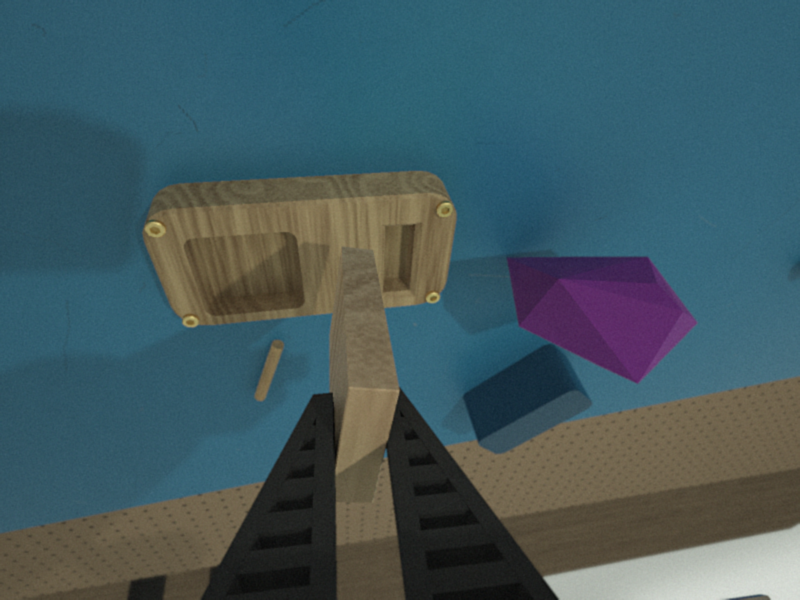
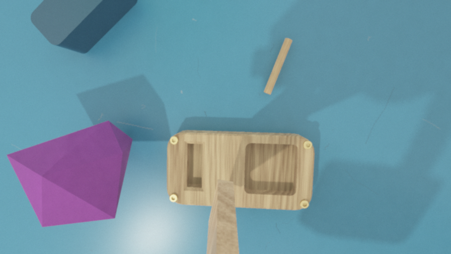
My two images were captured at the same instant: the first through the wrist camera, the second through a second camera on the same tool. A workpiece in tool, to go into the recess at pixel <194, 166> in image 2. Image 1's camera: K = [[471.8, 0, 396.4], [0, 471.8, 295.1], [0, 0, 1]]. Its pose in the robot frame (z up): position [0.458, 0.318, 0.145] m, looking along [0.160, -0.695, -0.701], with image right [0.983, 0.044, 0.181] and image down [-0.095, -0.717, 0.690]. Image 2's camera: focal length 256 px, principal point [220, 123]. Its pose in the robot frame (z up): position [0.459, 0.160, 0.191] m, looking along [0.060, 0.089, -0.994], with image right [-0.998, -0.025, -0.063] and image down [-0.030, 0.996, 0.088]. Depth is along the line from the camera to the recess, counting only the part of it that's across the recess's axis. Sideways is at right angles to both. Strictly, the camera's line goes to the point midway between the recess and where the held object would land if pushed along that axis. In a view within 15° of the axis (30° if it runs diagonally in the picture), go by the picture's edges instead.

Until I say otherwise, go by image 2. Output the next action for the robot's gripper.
Swing the workpiece's tail end 8.3° to the left and 12.6° toward the viewer, pivoting on its tip. Twist it 10.1° anticlockwise, as seen from its tail end. Shift the workpiece 24.0 mm to the left and 6.2 mm toward the viewer. Then slide it straight in.

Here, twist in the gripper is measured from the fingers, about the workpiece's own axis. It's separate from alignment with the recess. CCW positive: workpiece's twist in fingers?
-11.0°
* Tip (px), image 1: [350, 293]
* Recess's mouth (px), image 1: [399, 263]
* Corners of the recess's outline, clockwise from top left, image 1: [386, 229], [416, 227], [410, 293], [383, 295]
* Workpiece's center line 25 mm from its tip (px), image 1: [353, 341]
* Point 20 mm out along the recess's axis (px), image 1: [410, 301]
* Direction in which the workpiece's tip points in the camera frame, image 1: [-0.12, -0.49, 0.86]
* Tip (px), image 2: [220, 201]
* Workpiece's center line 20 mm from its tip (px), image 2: [220, 225]
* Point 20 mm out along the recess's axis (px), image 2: [188, 174]
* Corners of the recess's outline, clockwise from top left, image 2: [187, 143], [202, 144], [201, 188], [186, 187]
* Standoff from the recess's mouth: 27.4 mm
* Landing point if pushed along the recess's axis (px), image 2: [223, 186]
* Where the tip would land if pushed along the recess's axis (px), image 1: [341, 238]
